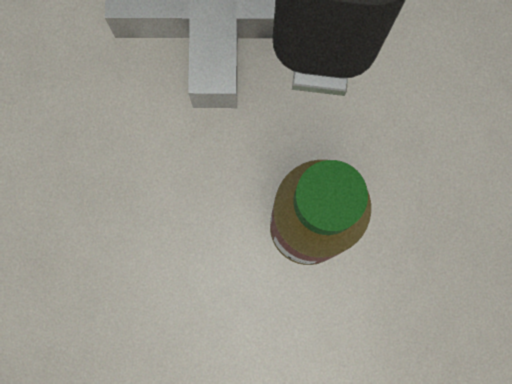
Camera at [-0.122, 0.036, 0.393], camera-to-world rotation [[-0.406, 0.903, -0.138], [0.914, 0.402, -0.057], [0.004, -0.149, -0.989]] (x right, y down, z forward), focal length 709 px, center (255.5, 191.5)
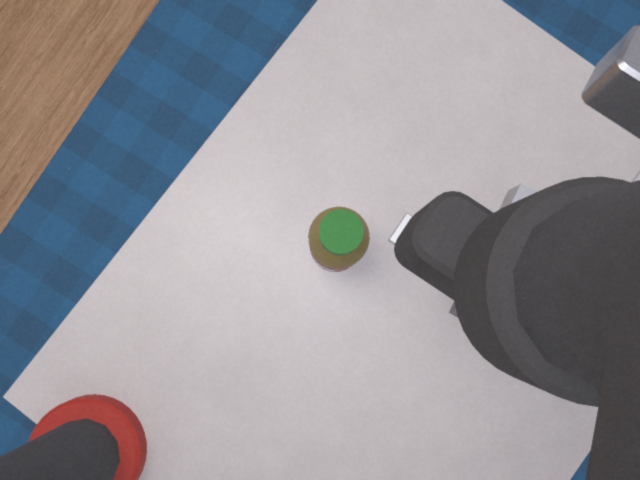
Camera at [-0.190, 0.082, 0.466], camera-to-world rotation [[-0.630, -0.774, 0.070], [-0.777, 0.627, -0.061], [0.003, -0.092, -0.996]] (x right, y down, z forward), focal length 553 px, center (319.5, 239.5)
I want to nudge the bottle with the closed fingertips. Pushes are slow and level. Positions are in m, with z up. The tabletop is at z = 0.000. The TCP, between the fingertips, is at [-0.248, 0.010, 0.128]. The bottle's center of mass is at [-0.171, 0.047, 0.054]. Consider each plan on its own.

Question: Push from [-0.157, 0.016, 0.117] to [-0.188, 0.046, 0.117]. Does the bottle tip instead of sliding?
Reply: Yes.

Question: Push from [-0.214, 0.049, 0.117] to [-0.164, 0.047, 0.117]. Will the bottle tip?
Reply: Yes
